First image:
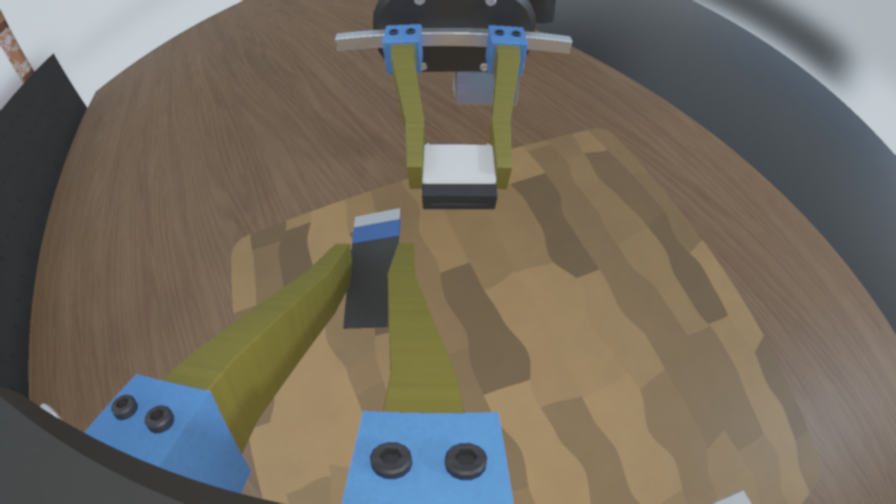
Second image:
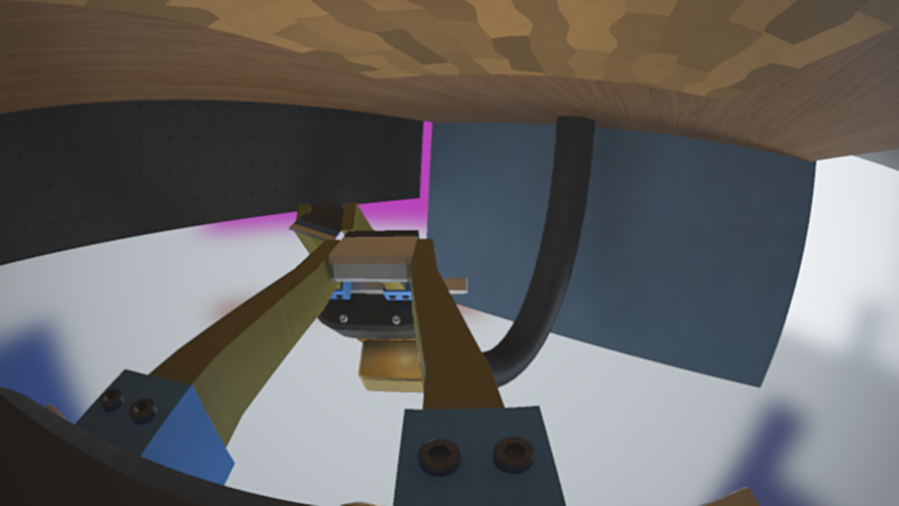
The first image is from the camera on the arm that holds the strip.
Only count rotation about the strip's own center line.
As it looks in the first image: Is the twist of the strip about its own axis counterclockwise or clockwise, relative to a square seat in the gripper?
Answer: Counterclockwise
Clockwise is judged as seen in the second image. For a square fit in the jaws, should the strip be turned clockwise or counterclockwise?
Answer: Counterclockwise
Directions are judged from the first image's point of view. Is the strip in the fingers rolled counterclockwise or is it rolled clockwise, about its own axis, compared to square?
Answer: Counterclockwise
